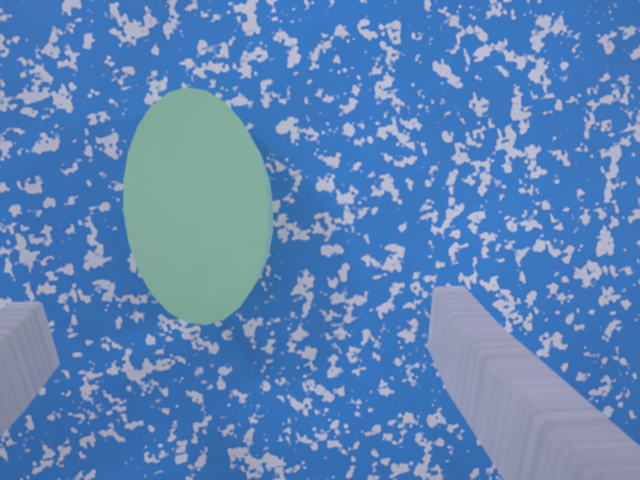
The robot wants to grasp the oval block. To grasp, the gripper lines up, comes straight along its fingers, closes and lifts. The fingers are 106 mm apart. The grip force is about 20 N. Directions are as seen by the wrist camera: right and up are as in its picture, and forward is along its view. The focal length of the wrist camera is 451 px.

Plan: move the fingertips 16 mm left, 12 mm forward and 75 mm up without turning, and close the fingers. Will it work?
No

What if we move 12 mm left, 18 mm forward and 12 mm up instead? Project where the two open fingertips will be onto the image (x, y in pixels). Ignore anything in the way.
(46, 284) and (379, 272)

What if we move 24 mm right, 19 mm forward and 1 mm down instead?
(163, 326) and (490, 313)

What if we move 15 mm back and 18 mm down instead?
(15, 420) and (444, 400)
